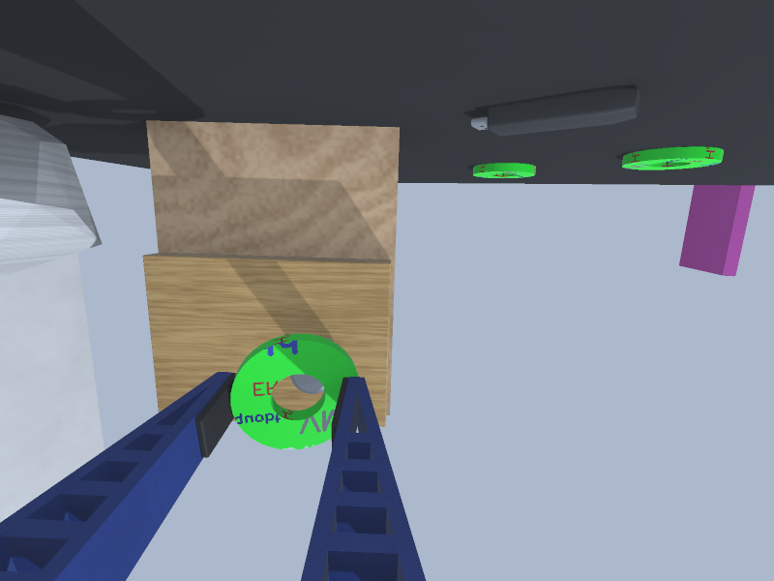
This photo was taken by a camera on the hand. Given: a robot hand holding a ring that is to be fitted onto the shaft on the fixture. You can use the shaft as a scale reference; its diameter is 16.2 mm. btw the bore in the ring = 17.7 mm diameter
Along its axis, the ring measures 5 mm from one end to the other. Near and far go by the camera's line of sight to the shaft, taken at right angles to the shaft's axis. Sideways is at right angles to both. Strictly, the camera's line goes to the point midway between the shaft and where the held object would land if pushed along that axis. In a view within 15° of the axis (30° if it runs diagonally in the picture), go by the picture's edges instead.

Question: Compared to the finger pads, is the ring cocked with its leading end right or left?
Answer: left
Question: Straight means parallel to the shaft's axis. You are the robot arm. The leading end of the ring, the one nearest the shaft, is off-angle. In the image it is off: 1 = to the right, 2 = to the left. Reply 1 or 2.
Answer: 2
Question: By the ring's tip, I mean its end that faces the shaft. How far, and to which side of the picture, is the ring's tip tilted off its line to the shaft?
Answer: 16.2° to the left
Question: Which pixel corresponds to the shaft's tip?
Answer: [310, 376]
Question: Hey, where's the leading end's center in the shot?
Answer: [298, 388]
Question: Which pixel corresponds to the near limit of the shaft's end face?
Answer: [317, 362]
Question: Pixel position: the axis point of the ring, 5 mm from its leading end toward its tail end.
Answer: [298, 397]
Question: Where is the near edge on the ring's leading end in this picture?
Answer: [325, 337]
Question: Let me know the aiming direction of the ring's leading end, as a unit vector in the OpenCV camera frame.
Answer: [-0.23, -0.31, 0.92]
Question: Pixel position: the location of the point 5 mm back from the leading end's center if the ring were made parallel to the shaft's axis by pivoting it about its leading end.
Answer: [294, 395]
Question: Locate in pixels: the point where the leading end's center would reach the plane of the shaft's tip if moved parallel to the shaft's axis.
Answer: [305, 375]
